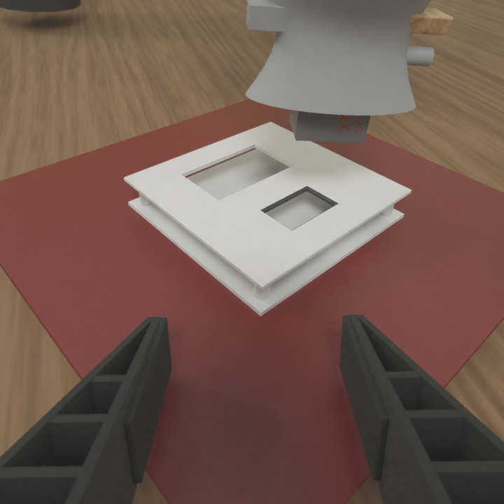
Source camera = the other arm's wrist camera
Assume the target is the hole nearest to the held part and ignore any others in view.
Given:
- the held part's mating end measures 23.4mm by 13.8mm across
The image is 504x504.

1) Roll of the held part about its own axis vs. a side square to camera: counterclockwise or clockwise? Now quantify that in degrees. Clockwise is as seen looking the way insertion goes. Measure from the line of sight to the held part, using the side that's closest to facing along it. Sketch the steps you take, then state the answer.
Across its bottom, its midline runs from [293, 132] to [356, 135]
Square to the camera, that would run from [293, 128] to [357, 138]
So it's rolled about 15° counterclockwise
Answer: 15 degrees counterclockwise
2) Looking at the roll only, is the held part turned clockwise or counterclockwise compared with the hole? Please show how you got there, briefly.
Across its bottom, its midline runs from [293, 132] to [356, 135]
Matched to the hole, that would run from [303, 141] to [345, 126]
So it's rolled about 39° clockwise
Answer: clockwise
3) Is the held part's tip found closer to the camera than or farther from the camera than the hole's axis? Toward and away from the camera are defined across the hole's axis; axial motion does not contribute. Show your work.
Bottom at [325, 133], hole at [300, 206]
Gap along the axis ≈ 26.1 mm
Pushed straight in, it lands at [315, 197]
Its miss has a component of 11.3 px farther from the camera
Scale that way ≈ 1.5 px/mm
Offset = 11.3 / 1.5 = 7.5 mm
Answer: farther
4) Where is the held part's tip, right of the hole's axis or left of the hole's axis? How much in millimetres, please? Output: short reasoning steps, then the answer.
Bottom at [325, 133], hole at [300, 206]
Gap along the axis ≈ 26.1 mm
Pushed straight in, it lands at [315, 197]
Its miss has a component of 14.4 px right
Scale that way ≈ 2.69 px/mm
Offset = 14.4 / 2.69 = 5.4 mm
Answer: 5.4 mm right
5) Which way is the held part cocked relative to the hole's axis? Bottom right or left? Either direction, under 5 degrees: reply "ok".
ok
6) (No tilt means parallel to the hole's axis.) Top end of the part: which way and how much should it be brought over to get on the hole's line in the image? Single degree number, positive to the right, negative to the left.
-2°
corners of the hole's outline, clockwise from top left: [263, 210], [307, 187], [335, 203], [291, 228]
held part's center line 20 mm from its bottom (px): [336, 73]
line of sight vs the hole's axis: 55 degrees
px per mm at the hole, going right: 2.7
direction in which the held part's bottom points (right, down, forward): [-0.08, 0.78, 0.62]
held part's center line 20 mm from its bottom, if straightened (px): [334, 74]
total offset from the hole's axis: 9.2 mm
